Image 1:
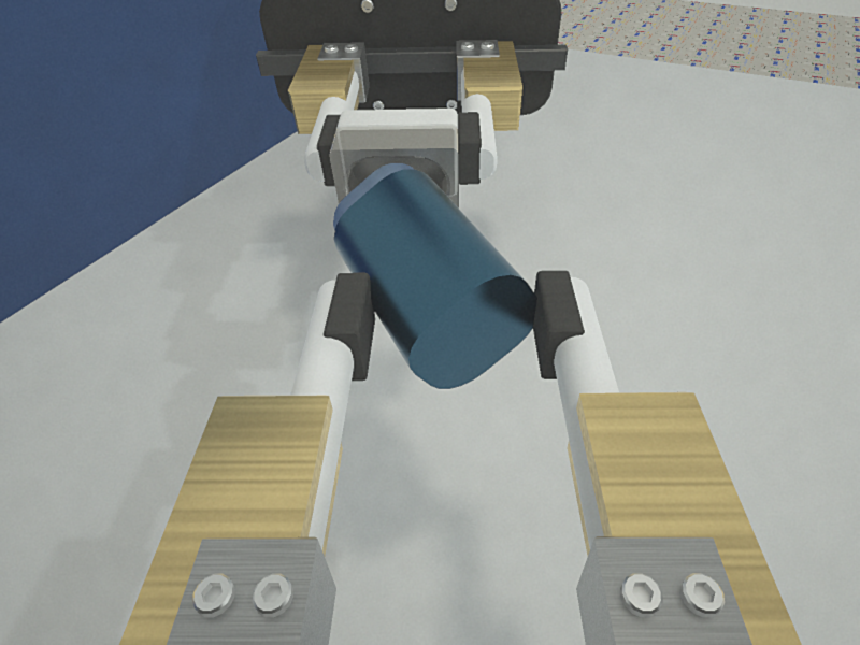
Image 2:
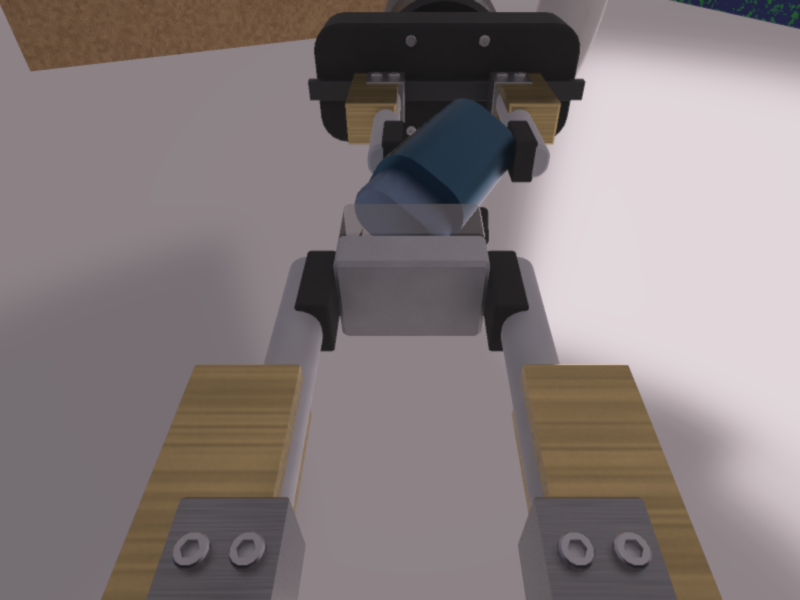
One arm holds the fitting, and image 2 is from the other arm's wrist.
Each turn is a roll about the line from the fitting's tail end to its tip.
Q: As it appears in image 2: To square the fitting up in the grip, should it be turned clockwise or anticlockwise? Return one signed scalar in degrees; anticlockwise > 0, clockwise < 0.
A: +28

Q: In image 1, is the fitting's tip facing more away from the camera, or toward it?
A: away
